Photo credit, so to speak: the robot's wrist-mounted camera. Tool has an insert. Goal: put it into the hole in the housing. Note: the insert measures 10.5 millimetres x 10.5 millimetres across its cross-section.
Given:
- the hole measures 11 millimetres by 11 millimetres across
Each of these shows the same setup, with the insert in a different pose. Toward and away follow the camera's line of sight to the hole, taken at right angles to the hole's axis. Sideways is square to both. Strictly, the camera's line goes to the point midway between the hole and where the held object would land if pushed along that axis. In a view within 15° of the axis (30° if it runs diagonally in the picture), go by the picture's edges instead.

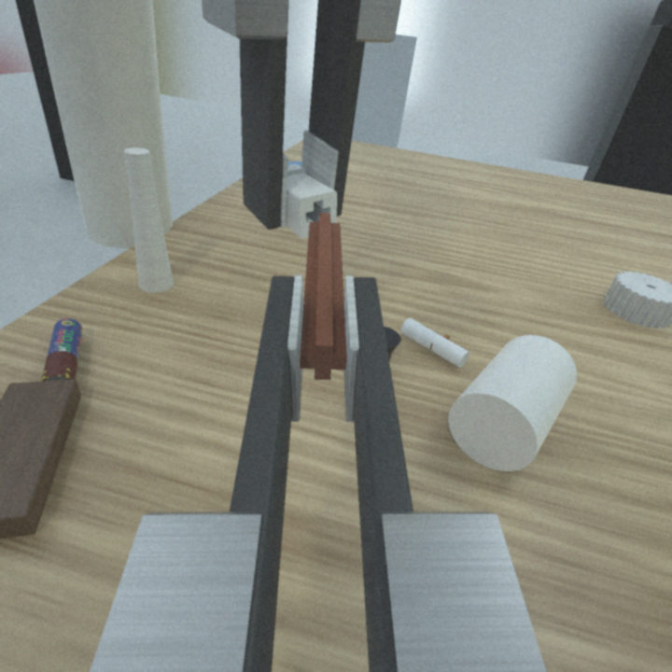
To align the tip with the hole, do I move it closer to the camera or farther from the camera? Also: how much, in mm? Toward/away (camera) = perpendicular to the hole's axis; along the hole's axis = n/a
7 mm farther
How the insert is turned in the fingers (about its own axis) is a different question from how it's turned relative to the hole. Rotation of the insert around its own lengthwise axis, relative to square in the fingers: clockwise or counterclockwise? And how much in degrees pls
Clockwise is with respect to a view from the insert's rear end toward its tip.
2° clockwise
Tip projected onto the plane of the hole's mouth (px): (303, 212)

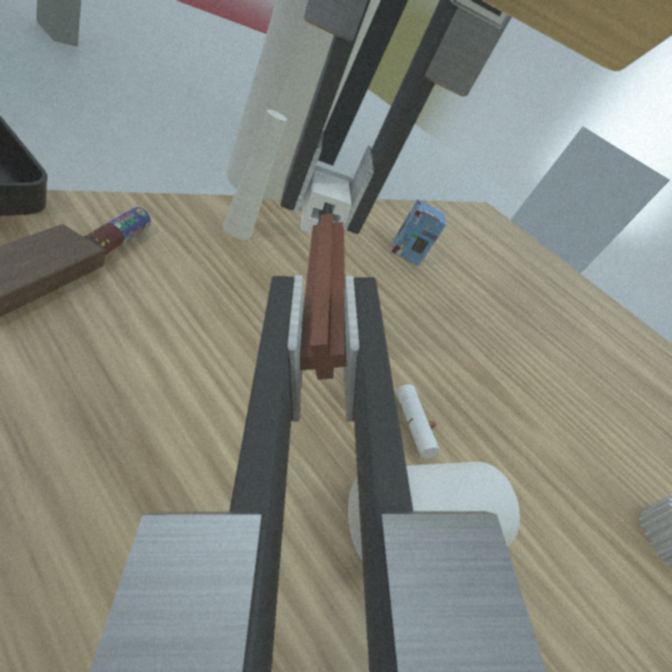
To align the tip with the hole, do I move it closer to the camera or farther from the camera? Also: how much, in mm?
4 mm farther
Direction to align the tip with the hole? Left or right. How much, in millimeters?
1 mm left
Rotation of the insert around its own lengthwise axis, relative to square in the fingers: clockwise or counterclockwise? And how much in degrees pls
8° counterclockwise
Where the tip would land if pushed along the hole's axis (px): (328, 207)

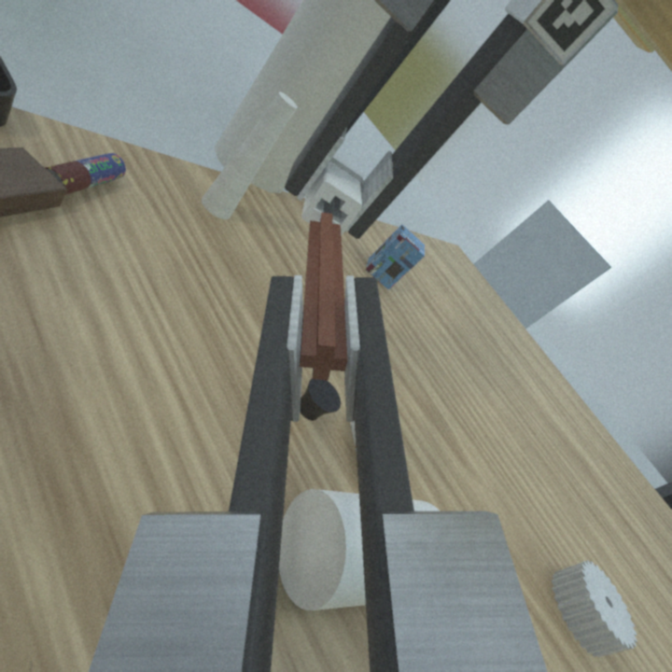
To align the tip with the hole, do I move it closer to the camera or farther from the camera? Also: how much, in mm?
3 mm closer
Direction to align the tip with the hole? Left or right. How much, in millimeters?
2 mm right
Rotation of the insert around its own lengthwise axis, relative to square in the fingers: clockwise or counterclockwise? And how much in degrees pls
7° clockwise
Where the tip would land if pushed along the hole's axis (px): (325, 220)

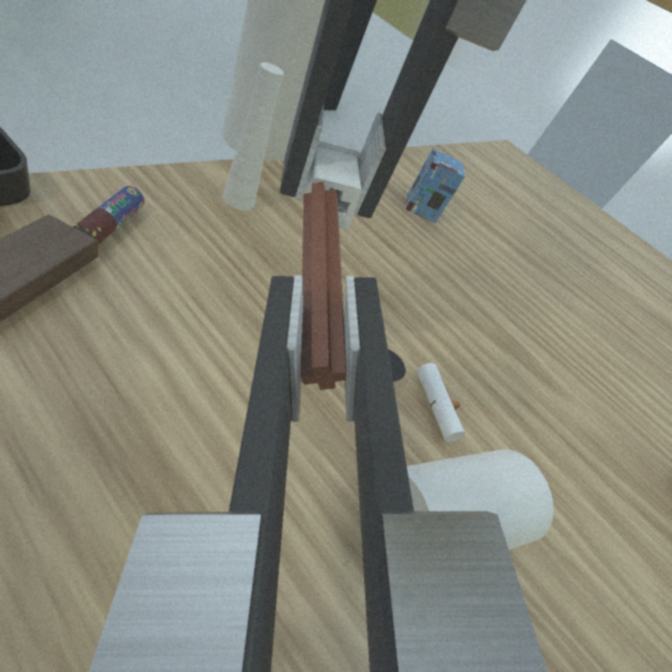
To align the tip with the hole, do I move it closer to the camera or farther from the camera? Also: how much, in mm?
4 mm farther
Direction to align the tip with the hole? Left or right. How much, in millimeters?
4 mm right
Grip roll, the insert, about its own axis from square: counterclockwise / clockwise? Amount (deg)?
10° counterclockwise
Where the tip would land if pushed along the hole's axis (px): (320, 194)

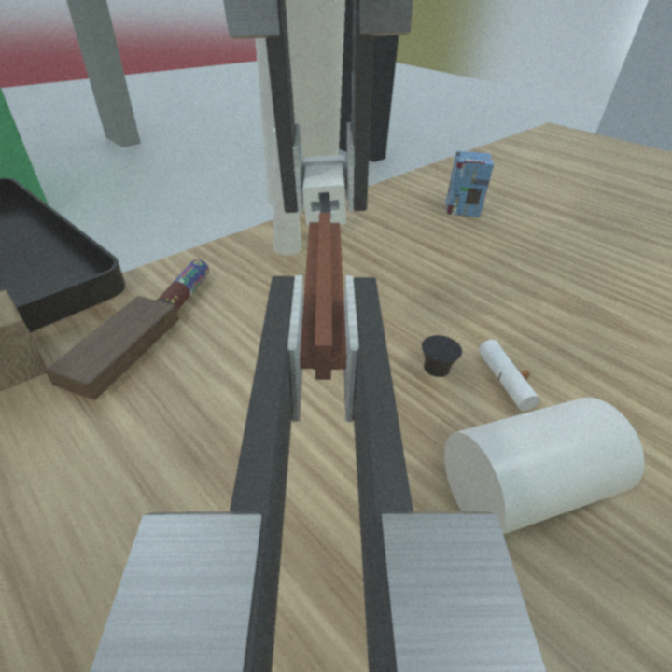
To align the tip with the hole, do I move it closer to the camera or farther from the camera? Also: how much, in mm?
2 mm farther
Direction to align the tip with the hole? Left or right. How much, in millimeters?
0 mm
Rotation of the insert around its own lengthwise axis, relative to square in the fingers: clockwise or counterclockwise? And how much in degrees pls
0°
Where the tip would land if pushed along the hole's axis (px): (324, 200)

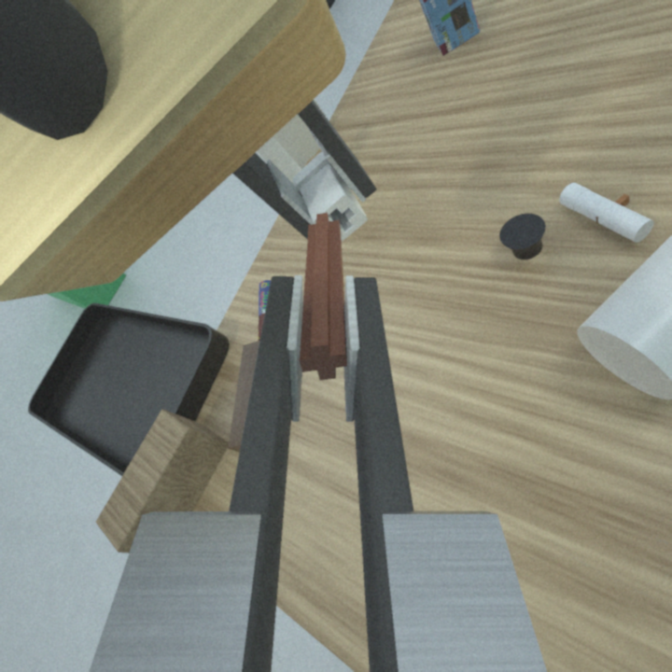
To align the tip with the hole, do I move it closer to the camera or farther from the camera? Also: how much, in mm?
11 mm farther
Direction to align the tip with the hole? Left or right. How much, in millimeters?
6 mm right
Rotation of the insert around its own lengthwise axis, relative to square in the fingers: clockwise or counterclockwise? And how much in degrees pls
11° counterclockwise
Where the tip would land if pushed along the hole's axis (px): (315, 206)

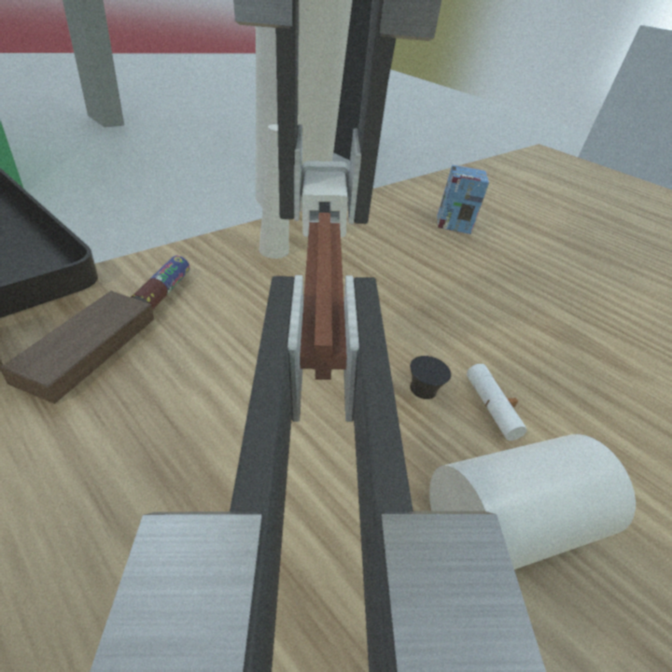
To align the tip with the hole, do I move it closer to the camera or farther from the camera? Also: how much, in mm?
0 mm
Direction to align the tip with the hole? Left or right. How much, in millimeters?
0 mm
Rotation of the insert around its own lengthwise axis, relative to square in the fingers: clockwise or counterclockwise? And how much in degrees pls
0°
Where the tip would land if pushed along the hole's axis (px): (324, 216)

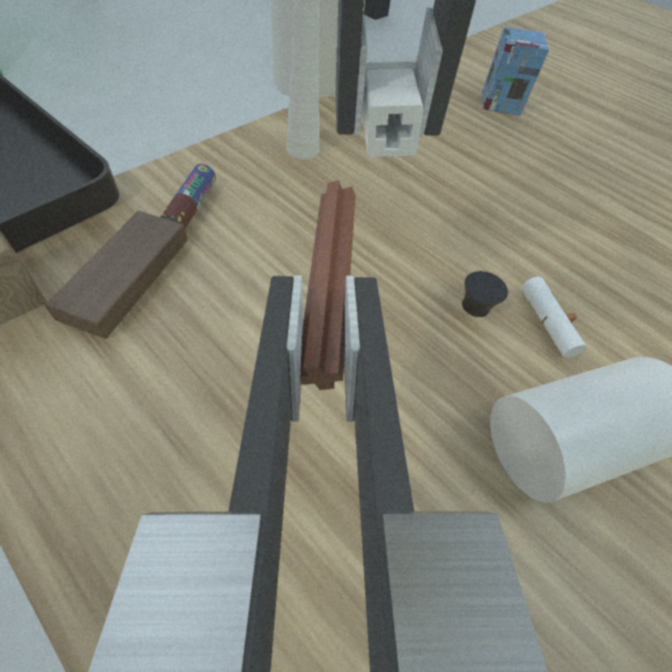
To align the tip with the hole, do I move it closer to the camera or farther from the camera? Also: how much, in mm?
13 mm closer
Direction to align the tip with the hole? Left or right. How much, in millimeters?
19 mm right
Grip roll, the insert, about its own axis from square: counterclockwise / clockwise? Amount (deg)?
20° counterclockwise
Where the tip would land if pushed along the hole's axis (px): (337, 179)
